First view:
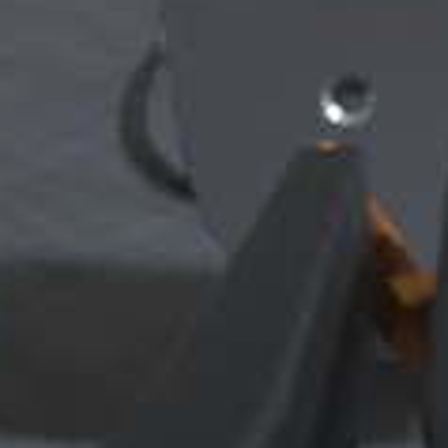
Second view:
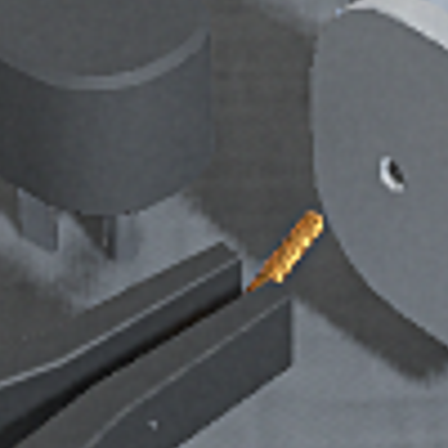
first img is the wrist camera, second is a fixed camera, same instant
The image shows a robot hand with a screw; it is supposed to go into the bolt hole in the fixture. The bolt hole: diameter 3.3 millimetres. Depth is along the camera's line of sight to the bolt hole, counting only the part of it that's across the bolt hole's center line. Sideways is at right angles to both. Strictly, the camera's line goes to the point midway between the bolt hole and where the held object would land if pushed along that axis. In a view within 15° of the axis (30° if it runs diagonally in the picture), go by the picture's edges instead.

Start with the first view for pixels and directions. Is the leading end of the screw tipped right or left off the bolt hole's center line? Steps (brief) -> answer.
Leading end at (323, 159)
20 mm back along its center line: (393, 273)
If it were straight, that would be at (276, 284)
The difference has a component of 105.9 px right
At about 16.44 px/mm, that's 105.9 / 16.44 = 6.4 mm
Its back end leans asin(6.4 / 20) = 19° that way, so its leading end points left
Answer: left
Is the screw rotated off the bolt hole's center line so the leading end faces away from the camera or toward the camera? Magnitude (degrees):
away, 9 degrees
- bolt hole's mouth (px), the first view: (348, 98)
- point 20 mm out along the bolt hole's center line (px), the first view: (312, 192)
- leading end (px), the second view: (314, 220)
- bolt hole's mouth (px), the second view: (392, 175)
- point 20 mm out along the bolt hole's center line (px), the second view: (279, 241)
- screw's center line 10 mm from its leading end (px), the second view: (278, 266)
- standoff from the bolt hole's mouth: 14.0 mm
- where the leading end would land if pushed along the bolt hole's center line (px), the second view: (391, 175)
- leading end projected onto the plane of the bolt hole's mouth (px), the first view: (347, 98)
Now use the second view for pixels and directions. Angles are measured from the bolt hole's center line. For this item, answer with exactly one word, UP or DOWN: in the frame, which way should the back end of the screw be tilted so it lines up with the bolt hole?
UP
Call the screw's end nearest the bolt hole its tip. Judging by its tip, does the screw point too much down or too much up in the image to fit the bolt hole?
up
